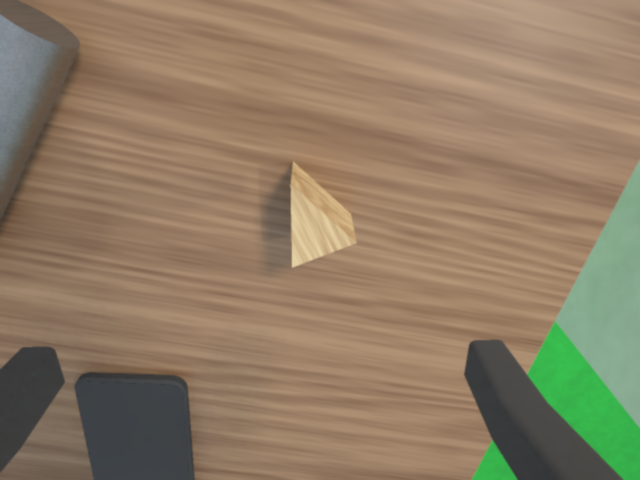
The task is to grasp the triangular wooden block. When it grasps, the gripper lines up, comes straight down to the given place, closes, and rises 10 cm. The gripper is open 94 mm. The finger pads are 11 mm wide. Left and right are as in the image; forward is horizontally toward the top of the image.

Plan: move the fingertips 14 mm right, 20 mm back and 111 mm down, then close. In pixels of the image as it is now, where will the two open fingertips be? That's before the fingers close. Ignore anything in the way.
[215, 236] and [419, 234]

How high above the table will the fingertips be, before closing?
43 mm

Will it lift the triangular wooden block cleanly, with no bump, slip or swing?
No

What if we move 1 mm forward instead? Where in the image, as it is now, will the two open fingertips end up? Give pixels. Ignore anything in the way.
[59, 364] and [466, 357]
